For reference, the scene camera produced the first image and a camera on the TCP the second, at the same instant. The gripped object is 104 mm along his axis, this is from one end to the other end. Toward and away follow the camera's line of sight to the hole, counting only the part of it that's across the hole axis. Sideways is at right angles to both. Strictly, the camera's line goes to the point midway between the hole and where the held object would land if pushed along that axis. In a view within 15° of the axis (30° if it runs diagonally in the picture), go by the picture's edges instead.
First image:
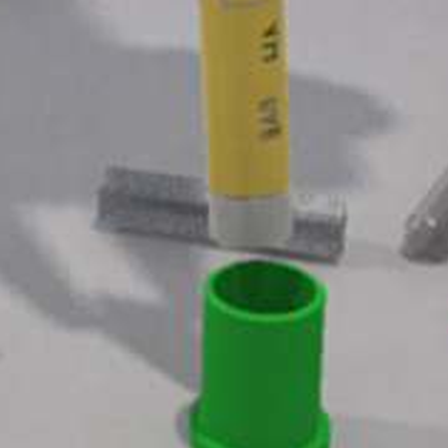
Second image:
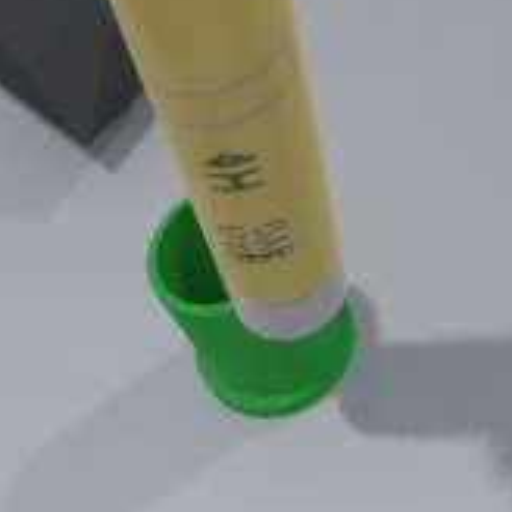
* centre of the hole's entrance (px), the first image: (264, 287)
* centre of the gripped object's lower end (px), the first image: (251, 237)
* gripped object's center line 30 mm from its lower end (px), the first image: (244, 75)
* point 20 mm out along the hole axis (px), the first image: (267, 180)
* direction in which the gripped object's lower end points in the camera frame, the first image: [0.07, 0.98, 0.20]
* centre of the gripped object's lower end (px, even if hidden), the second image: (290, 290)
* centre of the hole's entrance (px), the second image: (217, 246)
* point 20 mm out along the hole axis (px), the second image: (164, 157)
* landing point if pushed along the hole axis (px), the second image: (293, 297)
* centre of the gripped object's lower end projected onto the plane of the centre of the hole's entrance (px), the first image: (251, 247)

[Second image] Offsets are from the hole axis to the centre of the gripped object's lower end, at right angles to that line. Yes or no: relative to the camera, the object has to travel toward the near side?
No

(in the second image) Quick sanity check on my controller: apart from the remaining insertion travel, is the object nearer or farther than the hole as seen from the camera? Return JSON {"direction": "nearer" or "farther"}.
{"direction": "nearer"}

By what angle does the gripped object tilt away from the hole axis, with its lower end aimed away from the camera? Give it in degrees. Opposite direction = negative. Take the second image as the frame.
+5

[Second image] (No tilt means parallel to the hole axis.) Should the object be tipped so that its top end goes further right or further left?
left

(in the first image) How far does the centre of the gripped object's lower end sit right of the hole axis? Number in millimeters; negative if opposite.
-2

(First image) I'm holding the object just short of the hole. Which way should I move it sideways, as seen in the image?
Right.
